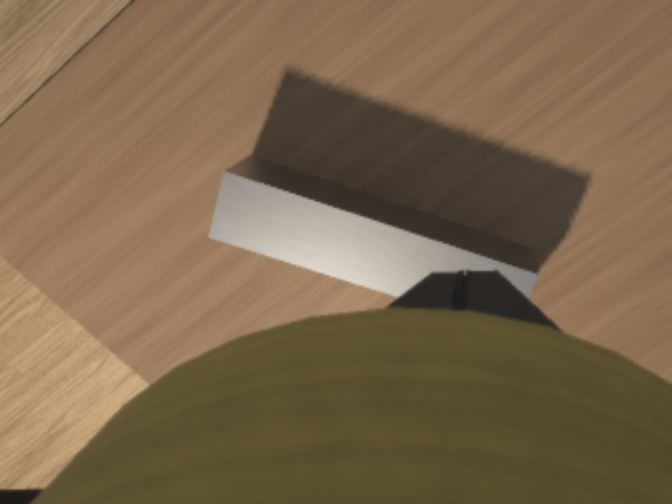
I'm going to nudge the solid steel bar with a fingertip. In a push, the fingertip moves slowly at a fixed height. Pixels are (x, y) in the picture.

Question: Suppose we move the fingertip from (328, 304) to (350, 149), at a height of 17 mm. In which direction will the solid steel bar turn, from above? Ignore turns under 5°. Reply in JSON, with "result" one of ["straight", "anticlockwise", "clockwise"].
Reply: {"result": "clockwise"}
